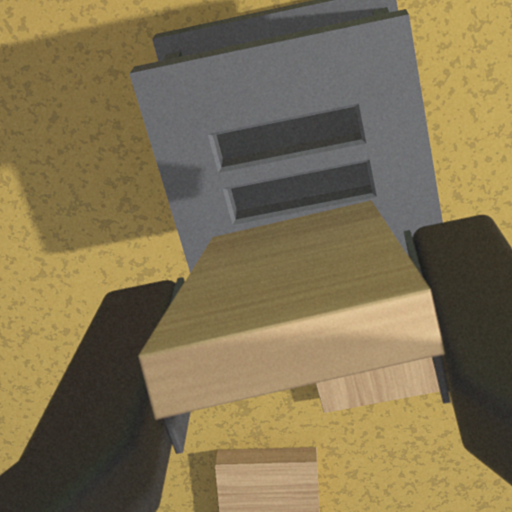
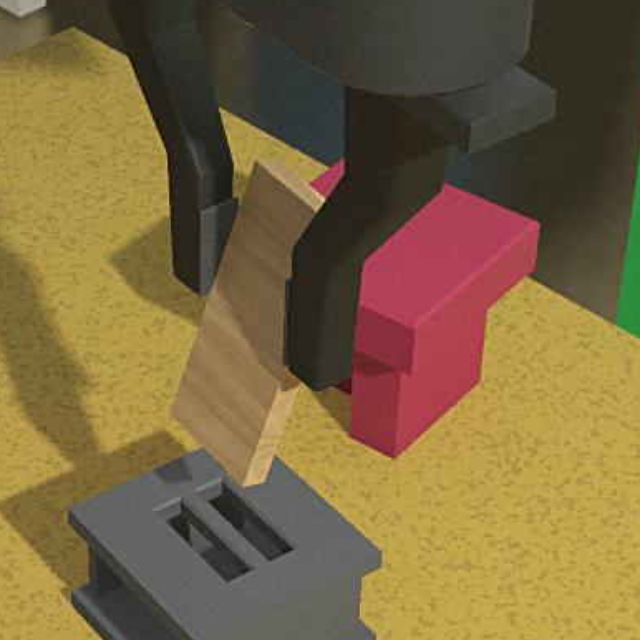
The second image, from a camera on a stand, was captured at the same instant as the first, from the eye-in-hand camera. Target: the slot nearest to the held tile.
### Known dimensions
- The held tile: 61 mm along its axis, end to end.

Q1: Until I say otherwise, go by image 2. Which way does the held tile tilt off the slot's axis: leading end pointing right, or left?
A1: Left
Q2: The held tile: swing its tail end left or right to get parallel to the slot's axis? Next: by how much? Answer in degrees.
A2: Left, 16 deg
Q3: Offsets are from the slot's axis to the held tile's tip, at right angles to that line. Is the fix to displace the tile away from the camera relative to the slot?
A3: No
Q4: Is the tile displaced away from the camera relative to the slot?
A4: Yes
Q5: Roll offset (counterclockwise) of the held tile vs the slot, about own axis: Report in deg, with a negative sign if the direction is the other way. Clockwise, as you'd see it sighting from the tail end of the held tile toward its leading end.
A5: 1
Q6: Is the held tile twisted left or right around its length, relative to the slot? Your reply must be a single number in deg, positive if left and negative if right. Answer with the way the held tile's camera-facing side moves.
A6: -1
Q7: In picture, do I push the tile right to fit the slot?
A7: No
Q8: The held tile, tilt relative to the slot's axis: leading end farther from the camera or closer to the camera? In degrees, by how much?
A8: Closer, 7 deg
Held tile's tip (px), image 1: (296, 236)
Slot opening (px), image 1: (299, 192)
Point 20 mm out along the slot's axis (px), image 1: (299, 243)
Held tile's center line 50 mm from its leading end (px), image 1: (292, 321)
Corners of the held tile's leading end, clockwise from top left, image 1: (212, 236), (371, 199), (379, 235), (221, 272)
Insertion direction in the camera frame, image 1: [0.00, -0.40, 0.91]
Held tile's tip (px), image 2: (216, 448)
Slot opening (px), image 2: (203, 538)
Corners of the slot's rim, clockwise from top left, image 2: (156, 509), (180, 498), (252, 567), (227, 580)
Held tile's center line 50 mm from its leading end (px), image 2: (289, 241)
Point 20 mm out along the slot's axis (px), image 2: (203, 465)
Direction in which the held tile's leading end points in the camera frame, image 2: [-0.29, 0.84, 0.45]
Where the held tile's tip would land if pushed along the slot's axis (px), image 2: (215, 532)
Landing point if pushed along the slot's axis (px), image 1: (296, 178)
